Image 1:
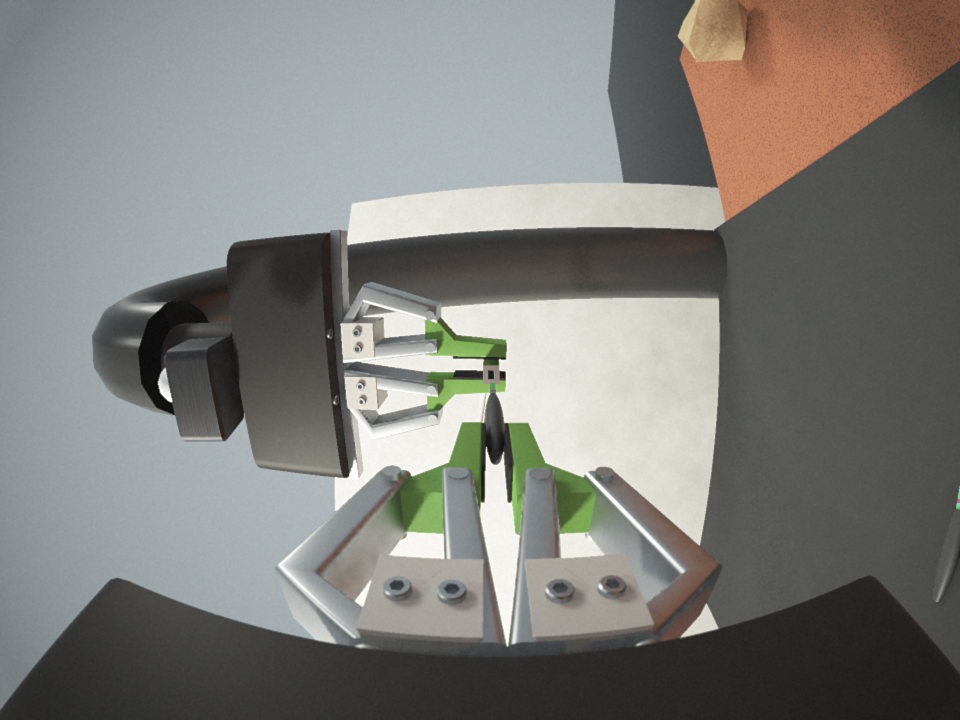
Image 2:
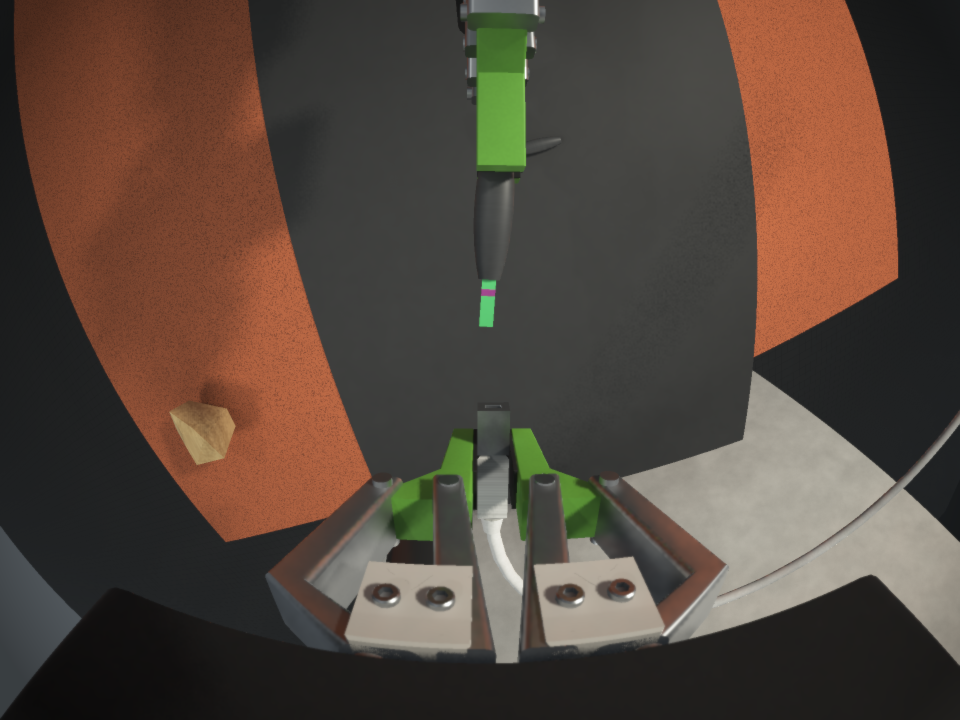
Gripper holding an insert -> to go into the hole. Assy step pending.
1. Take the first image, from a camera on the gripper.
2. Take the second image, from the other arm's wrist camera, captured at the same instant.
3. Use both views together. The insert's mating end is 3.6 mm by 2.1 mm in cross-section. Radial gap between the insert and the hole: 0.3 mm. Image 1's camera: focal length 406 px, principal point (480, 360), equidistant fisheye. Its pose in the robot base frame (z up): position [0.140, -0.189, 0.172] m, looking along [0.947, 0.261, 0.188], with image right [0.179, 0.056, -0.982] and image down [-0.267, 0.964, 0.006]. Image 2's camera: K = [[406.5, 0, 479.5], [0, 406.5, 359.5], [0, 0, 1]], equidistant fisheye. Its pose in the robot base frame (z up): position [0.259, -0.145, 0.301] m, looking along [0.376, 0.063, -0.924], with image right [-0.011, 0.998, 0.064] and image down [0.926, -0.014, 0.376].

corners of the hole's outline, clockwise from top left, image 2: (485, 404), (500, 404), (501, 408), (486, 408)
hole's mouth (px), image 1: (491, 374)
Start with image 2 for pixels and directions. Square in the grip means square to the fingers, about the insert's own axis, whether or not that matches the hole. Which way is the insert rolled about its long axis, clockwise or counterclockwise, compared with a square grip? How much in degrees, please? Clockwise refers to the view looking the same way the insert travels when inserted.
Unclear from this view: somewhere between 25° clockwise and 5° counterclockwise. I'd look again from closer, or from another side.
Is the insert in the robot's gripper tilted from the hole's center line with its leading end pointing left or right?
left
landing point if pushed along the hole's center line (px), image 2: (485, 406)
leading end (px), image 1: (492, 386)
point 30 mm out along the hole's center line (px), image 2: (494, 297)
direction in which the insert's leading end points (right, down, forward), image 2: [-0.07, 0.97, 0.21]
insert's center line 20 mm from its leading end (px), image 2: (491, 250)
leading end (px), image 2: (485, 326)
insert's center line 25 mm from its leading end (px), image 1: (493, 414)
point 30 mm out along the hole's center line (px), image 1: (492, 398)
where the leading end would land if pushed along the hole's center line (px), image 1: (491, 370)
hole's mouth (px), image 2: (493, 406)
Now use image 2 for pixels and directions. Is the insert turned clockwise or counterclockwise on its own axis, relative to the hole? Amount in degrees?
Can't tell exactly from this view: somewhere between 11° clockwise and 19° counterclockwise. I'd look again from closer, or from another side.
